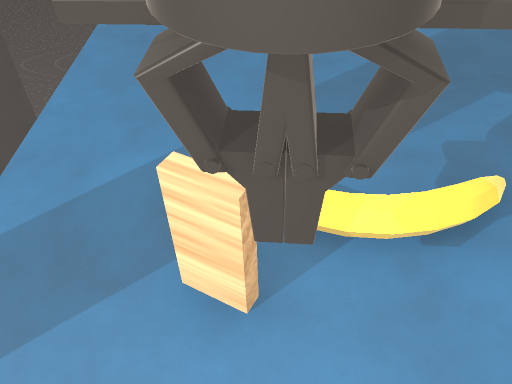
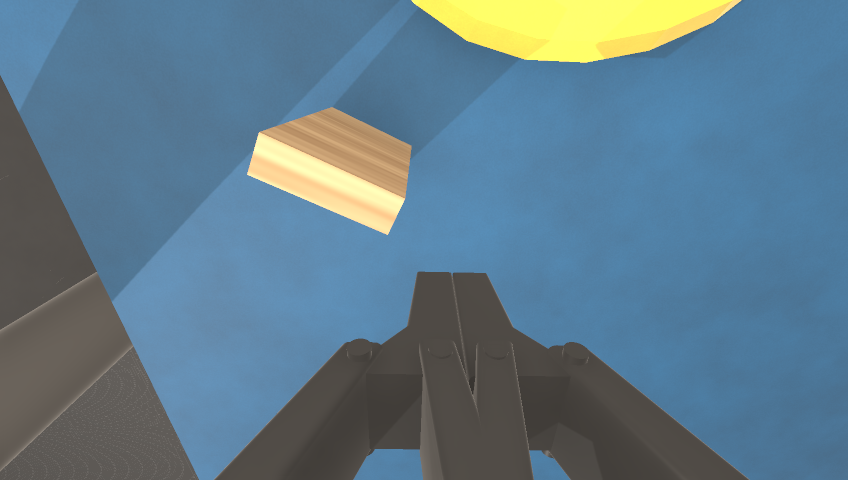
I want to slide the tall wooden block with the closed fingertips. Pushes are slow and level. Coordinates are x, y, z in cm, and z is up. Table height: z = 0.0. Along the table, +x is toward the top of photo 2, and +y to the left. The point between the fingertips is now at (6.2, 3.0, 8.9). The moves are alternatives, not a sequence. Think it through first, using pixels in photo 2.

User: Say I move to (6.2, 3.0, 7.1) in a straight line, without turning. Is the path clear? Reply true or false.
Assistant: Path of the gripper's tip: (450, 303) to (445, 271)
Height above the table: 8.9 cm to 7.1 cm
Nothing is in the way.
Answer: true

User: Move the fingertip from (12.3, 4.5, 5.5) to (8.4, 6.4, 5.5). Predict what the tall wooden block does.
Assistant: Center of mass: (353, 156)
Path: (397, 70) to (346, 195)
The push is 5.5 cm up, and the edge of the base is 0.6 cm past the center of mass.
Tipping takes table friction over about 0.1, and most tables have more.
Answer: It starts to tip over.
